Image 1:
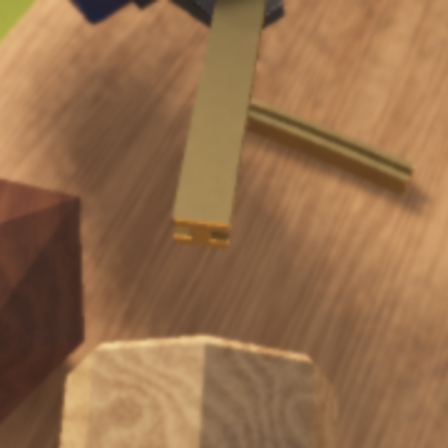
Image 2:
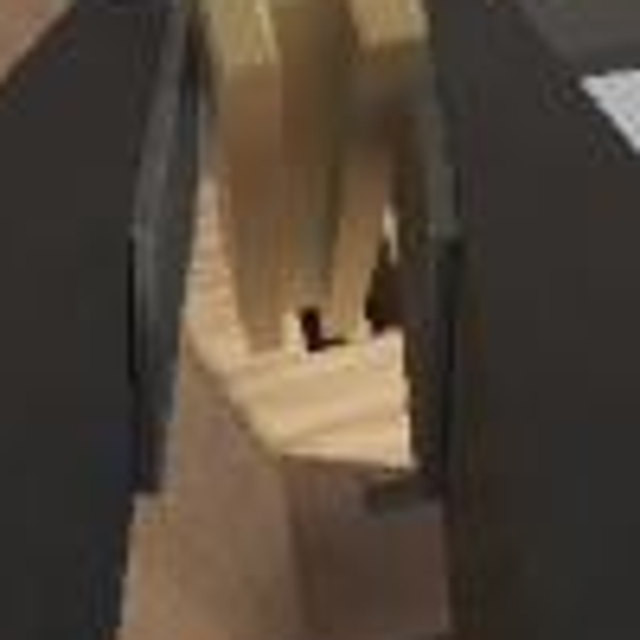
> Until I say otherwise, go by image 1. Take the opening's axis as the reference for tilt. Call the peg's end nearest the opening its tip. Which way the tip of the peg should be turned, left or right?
It should be turned to the right.
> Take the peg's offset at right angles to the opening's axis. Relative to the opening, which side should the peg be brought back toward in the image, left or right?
Right
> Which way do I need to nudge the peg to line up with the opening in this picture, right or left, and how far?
Right, 1 mm
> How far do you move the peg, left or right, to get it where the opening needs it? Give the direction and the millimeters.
1 mm right
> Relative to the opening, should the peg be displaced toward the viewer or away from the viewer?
Toward the viewer
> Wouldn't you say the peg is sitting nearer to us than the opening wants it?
No
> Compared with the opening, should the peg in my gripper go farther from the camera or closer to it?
It should go closer to the camera.
